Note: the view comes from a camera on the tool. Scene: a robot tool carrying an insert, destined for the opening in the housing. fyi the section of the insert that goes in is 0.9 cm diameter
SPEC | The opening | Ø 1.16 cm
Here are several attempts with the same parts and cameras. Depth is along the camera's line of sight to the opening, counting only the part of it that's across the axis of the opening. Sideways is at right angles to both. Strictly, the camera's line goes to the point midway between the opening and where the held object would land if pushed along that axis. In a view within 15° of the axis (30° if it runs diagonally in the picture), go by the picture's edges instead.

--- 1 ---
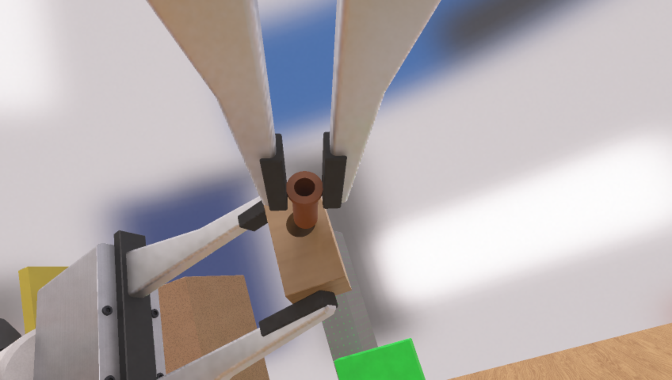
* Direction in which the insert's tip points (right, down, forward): [-0.03, 0.46, 0.89]
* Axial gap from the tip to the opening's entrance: 4 mm

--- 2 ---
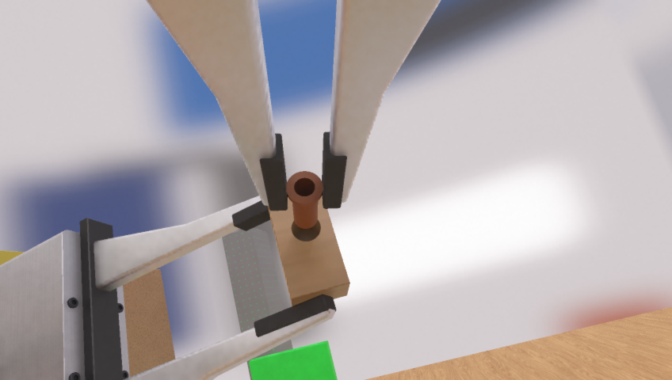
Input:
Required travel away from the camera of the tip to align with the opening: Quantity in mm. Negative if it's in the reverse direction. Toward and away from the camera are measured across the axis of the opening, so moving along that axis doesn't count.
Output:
0
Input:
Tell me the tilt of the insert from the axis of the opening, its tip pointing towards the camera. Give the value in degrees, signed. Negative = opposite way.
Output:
0
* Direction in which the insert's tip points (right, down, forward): [-0.03, 0.46, 0.89]
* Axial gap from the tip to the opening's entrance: 10 mm
